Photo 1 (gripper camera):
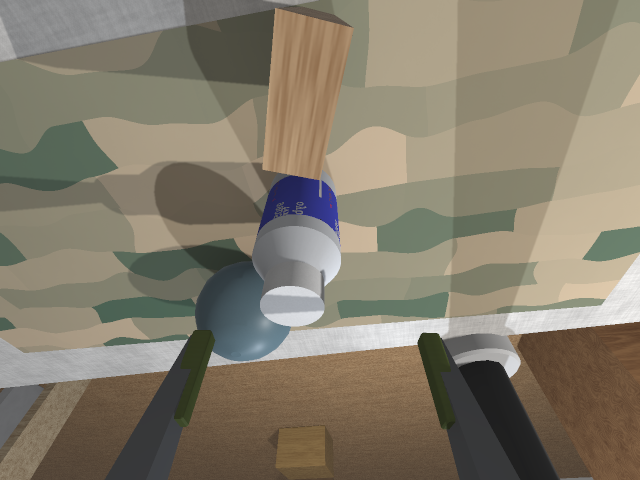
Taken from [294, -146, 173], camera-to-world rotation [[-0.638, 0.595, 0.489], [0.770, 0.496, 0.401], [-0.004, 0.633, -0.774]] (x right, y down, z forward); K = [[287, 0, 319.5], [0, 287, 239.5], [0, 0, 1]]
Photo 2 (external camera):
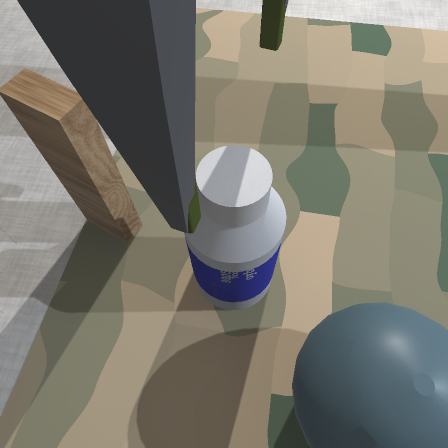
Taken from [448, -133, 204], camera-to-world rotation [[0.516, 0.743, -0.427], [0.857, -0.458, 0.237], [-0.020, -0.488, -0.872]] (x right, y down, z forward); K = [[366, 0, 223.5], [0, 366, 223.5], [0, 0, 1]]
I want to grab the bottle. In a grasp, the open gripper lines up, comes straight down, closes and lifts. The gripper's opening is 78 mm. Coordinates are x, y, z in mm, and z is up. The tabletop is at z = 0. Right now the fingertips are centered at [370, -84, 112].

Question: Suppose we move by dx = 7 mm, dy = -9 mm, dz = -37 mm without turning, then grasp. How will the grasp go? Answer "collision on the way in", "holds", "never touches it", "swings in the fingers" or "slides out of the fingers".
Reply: holds

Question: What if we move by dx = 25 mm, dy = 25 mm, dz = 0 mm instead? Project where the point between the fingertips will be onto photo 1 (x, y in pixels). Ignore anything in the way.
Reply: [324, 379]

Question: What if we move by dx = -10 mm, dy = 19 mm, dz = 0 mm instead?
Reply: [370, 342]
